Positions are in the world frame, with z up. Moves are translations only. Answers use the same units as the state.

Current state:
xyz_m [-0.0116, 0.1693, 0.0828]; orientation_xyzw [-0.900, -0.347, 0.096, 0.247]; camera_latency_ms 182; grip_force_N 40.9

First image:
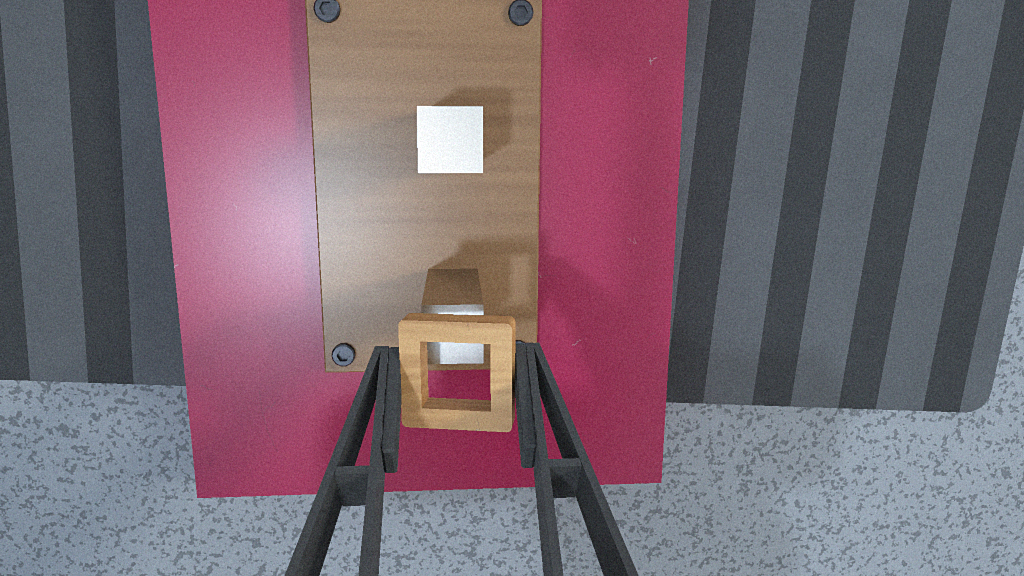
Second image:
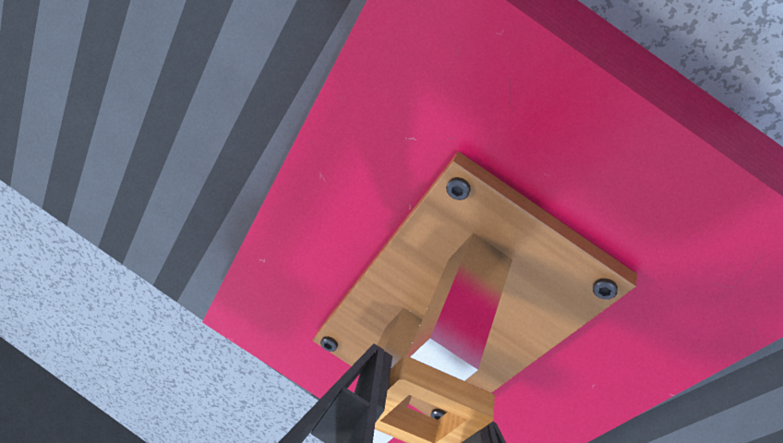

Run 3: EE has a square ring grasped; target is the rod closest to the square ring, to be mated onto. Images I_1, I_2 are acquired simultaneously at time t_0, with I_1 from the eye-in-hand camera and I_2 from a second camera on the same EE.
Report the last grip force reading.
40.9 N
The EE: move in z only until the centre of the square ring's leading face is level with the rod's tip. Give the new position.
[-0.0116, 0.1693, 0.0710]
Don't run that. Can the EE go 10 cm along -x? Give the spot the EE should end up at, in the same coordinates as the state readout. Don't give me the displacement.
[-0.1116, 0.1693, 0.0828]
